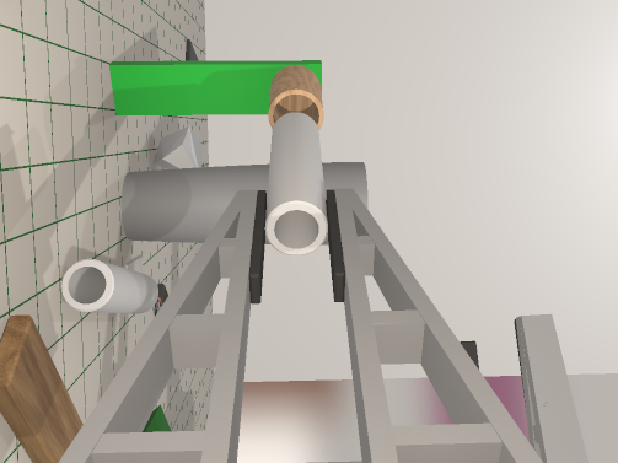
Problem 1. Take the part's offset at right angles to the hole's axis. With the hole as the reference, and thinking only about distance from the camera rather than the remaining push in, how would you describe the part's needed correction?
Closer to the camera
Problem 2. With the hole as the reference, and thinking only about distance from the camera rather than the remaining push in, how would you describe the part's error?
Further from the camera than the target
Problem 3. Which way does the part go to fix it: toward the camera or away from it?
Toward the camera, 2.0 mm.
